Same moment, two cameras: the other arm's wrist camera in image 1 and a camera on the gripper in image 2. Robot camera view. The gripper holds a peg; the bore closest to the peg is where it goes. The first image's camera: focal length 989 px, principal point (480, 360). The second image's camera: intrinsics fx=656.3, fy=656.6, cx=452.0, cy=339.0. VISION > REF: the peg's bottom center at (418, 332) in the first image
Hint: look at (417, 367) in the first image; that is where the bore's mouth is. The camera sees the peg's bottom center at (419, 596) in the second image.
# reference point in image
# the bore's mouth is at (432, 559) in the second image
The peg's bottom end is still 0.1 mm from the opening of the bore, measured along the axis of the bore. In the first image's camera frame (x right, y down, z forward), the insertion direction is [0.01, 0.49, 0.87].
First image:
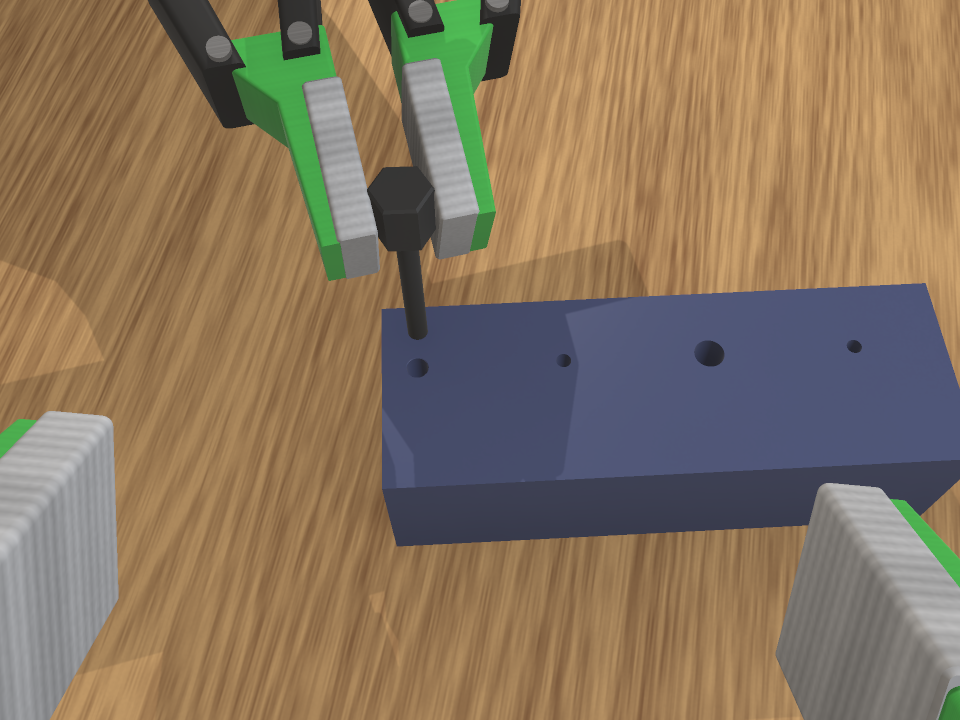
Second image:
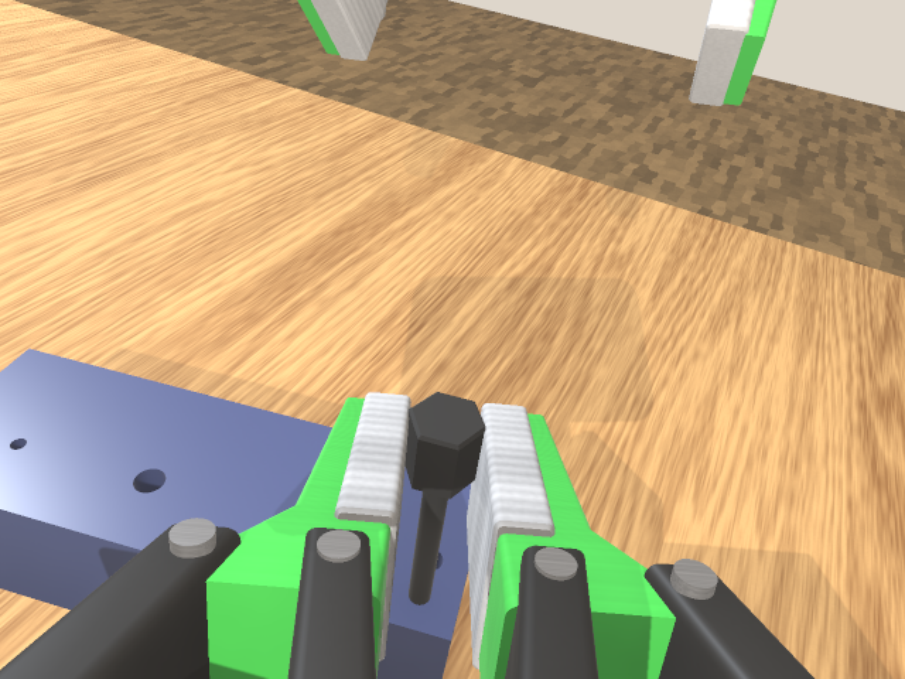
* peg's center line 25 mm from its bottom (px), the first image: (410, 270)
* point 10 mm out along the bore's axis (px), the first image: (414, 345)
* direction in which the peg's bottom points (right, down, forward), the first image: [0.01, 0.49, 0.87]
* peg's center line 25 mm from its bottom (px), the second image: (431, 521)
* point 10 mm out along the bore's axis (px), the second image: (436, 531)
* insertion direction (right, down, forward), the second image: [-0.12, 0.78, 0.62]
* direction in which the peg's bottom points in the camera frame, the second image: [-0.12, 0.78, 0.62]
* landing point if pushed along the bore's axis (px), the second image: (419, 596)
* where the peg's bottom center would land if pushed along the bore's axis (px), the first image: (418, 333)
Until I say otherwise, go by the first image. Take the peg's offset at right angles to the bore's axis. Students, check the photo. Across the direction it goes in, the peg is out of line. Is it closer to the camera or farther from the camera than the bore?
Farther
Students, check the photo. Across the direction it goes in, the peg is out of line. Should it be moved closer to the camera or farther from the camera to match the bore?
Closer
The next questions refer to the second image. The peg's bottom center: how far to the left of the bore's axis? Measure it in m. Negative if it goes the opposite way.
+0.001
